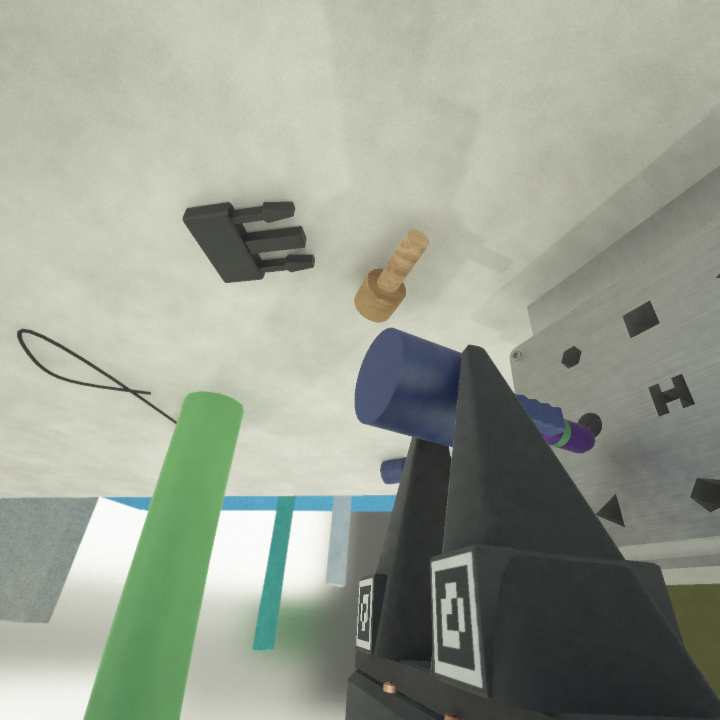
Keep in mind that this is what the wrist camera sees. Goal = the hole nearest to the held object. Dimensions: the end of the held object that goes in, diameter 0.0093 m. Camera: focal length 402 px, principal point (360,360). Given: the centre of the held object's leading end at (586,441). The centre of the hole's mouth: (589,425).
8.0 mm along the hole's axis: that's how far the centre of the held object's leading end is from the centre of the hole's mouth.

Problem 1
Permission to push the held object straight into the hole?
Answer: No. Shift the held object 5.2 mm toward the top of the picture and 7.3 mm further from the camera. Then guide it straight in.
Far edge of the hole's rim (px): (577,422)
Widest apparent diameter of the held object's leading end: 19 px
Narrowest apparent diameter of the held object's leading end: 17 px
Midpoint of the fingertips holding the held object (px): (448,375)
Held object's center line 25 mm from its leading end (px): (529,423)
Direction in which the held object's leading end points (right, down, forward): [0.89, 0.29, 0.35]
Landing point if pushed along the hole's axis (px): (603,446)
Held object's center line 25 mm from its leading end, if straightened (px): (529,423)
